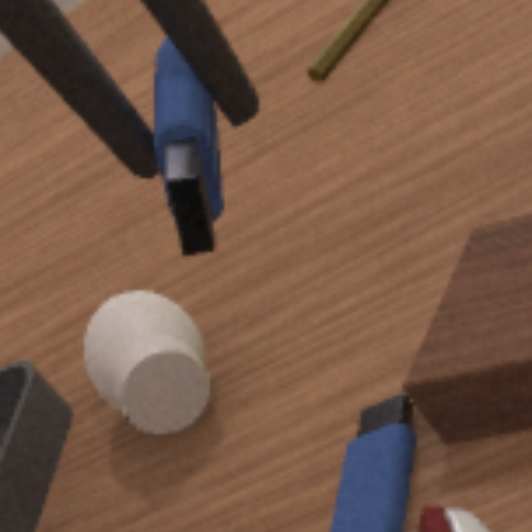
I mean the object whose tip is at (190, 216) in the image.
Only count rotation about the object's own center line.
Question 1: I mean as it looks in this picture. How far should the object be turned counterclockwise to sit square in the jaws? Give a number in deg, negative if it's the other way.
21
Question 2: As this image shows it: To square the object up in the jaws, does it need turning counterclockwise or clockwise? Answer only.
Counterclockwise
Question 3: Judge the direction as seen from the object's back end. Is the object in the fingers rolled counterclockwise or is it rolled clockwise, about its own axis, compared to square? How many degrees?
21° counterclockwise
